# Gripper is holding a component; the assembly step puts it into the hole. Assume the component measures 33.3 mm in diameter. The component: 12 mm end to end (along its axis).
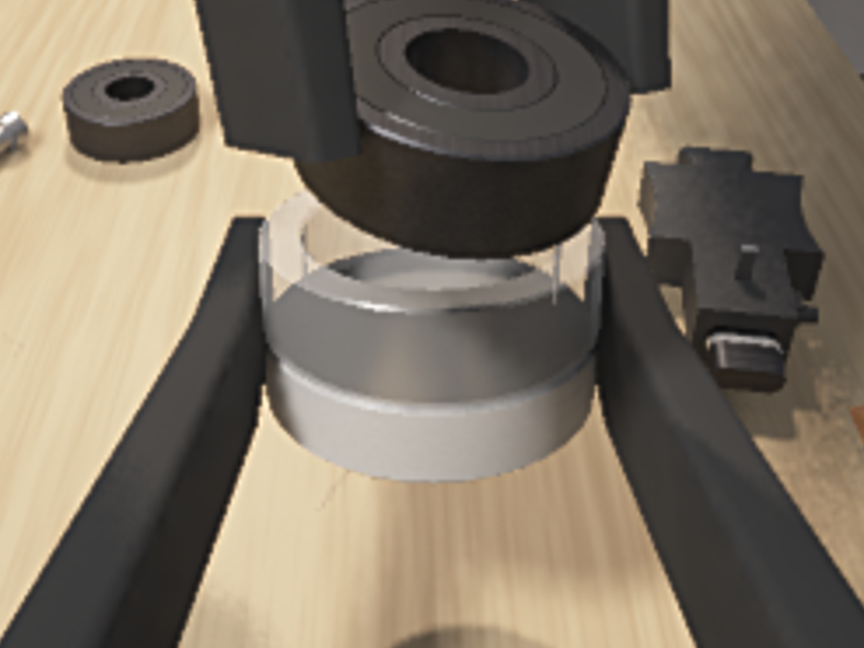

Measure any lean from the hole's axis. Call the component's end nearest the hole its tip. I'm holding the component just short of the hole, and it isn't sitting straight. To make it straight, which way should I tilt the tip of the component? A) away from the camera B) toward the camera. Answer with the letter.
B
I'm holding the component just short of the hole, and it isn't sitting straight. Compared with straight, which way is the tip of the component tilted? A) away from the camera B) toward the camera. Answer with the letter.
A
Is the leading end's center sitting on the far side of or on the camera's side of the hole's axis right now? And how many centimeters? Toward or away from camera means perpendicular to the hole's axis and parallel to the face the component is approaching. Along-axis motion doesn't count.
camera's side, 2.36 cm
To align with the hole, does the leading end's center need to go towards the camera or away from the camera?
away
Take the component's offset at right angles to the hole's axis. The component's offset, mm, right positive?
1.9 mm
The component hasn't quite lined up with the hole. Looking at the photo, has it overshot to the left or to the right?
It has overshot to the right.
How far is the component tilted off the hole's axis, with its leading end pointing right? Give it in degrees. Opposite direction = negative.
-8.6
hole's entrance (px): [431, 228]
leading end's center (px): [448, 155]
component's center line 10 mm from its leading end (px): [464, 74]
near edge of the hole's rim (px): [429, 287]
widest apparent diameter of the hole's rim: 260 px
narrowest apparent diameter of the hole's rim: 107 px
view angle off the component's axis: 55.8 degrees
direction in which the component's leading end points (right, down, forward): [-0.14, 0.82, 0.56]
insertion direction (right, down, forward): [0.00, 0.94, 0.34]
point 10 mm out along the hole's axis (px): [431, 156]
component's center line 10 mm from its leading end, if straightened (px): [449, 63]
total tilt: 16.6 degrees
